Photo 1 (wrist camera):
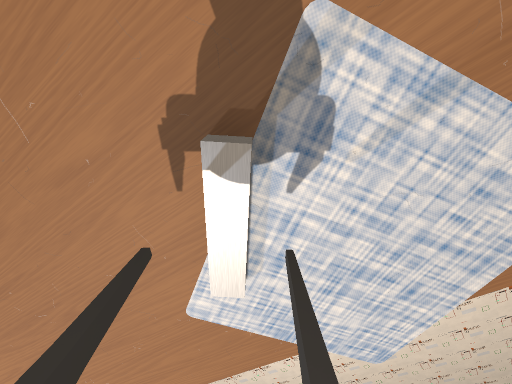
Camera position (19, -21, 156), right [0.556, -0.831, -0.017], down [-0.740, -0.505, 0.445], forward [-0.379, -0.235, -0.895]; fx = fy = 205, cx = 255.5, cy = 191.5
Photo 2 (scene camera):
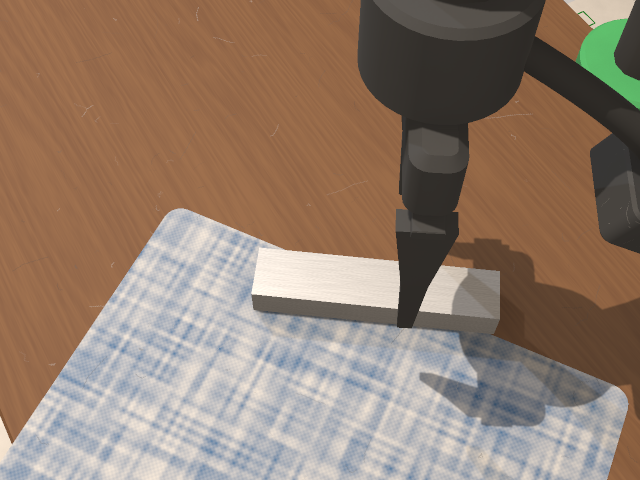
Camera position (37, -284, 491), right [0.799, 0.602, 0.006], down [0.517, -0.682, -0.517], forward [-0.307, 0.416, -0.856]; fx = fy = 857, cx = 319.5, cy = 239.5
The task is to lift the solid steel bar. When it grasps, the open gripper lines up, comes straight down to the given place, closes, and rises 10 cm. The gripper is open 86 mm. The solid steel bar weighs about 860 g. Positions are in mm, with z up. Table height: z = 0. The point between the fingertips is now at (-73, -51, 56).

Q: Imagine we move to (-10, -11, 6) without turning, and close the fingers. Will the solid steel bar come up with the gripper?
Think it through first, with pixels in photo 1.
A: Open fingertips: (162, 119) and (285, 119)
Their height above the table: 6 mm
Way in: clear.
Between the pads: nothing. They close 7 mm to the side of it.
Answer: No
